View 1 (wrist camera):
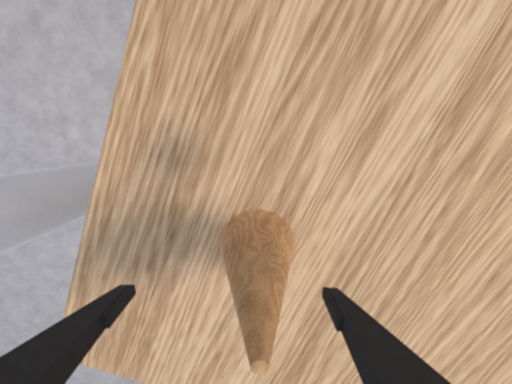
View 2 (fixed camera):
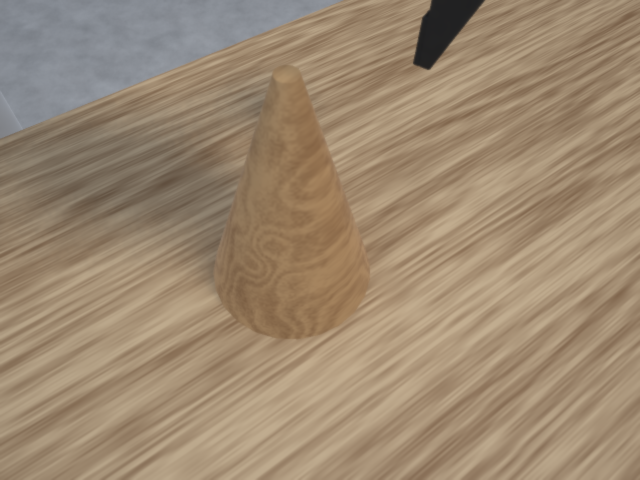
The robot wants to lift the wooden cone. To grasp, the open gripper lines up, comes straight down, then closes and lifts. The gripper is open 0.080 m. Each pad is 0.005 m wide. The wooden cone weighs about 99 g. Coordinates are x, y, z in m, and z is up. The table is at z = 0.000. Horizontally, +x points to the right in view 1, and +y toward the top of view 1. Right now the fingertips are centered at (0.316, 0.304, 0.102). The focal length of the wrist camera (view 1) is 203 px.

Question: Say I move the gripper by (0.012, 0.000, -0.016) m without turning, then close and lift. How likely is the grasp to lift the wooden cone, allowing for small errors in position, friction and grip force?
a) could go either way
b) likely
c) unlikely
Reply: c

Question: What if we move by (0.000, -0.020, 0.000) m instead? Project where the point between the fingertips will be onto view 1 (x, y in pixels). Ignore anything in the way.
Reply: (230, 327)

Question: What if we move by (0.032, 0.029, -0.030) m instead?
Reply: (292, 204)
